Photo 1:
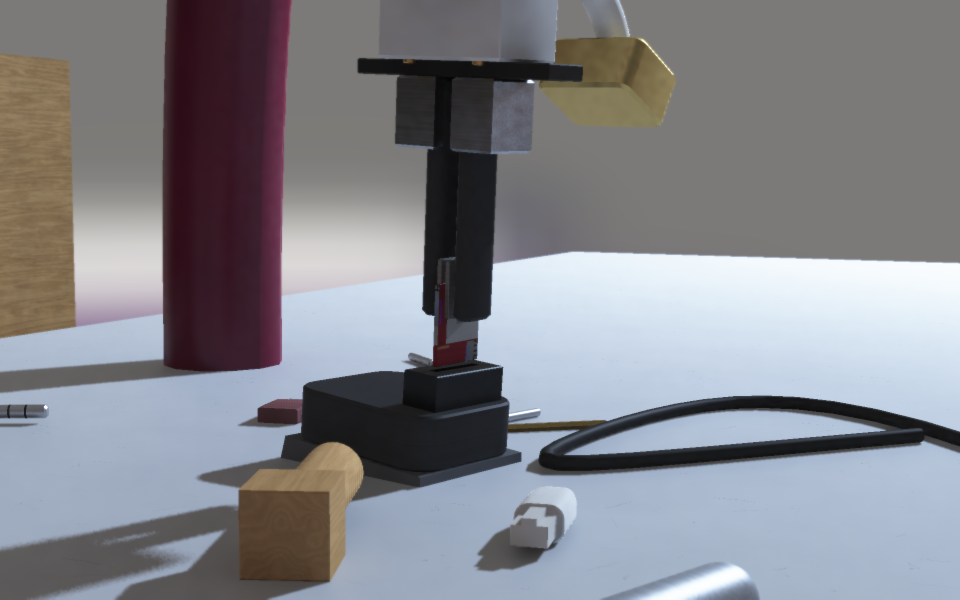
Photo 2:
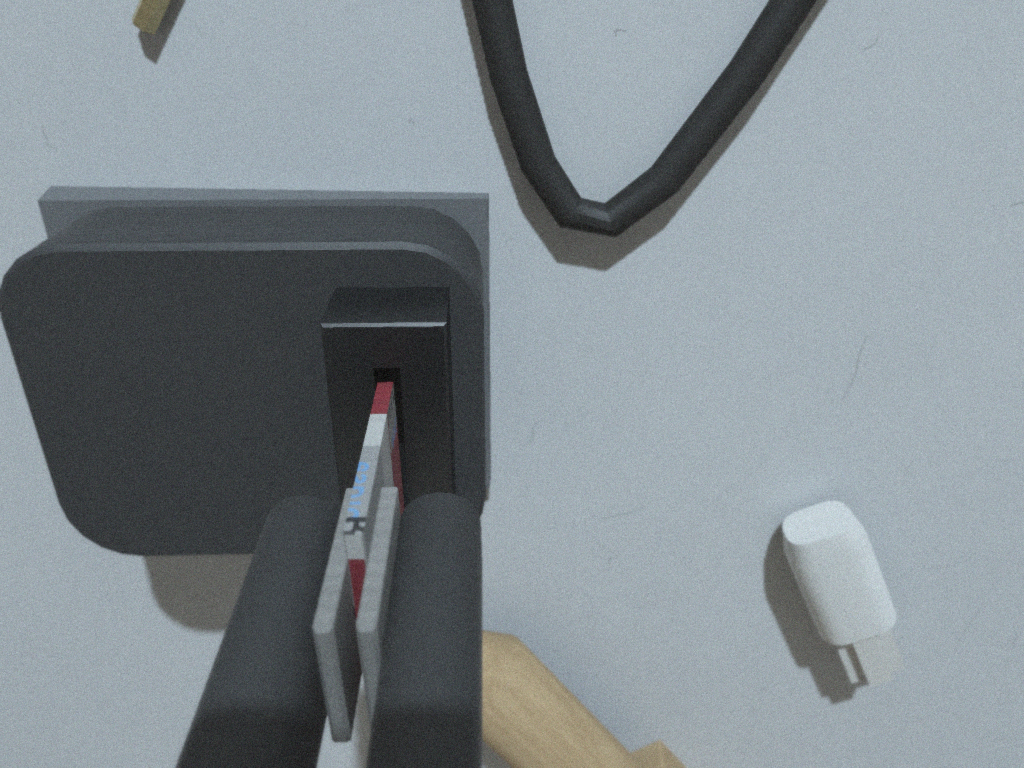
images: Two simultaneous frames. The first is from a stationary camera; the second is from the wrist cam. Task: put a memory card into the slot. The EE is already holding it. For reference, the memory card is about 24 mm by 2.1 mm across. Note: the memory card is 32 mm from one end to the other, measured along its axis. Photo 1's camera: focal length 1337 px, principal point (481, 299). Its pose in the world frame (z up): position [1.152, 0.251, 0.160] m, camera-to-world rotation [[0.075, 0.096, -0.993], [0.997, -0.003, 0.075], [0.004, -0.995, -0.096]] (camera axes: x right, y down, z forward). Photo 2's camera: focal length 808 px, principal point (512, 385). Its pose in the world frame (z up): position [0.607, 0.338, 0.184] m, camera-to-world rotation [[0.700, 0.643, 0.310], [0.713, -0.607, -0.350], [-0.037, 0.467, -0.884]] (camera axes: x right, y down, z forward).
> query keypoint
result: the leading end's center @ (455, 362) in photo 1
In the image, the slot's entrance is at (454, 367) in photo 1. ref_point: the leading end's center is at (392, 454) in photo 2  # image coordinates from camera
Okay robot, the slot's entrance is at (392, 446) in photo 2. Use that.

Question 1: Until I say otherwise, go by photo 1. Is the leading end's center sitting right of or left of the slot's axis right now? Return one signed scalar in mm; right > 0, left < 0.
0.1
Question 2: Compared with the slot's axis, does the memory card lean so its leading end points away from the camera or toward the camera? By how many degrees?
Away, 1°
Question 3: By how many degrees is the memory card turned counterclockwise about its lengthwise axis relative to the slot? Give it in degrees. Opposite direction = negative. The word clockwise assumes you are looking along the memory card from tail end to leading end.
1
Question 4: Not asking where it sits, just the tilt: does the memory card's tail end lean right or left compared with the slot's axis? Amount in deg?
Left, 1°
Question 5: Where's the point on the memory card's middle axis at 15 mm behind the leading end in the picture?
(456, 324)
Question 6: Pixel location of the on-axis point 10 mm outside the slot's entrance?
(456, 342)
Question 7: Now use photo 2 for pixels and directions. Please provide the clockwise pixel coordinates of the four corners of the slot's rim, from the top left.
(373, 368), (399, 367), (409, 516), (385, 517)
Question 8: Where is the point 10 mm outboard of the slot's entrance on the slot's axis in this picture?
(385, 485)
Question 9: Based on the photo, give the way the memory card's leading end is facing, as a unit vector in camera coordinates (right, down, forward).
[-0.03, -0.49, 0.87]
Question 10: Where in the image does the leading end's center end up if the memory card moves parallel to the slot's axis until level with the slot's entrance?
(393, 447)
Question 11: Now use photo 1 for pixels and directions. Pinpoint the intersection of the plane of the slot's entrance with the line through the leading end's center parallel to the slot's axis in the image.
(454, 367)
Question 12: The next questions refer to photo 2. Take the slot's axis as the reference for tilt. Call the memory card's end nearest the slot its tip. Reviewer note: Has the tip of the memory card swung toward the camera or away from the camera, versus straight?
The tip has swung 2° toward the camera.
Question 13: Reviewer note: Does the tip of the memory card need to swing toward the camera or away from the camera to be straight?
The tip needs to swing 2° away from the camera.
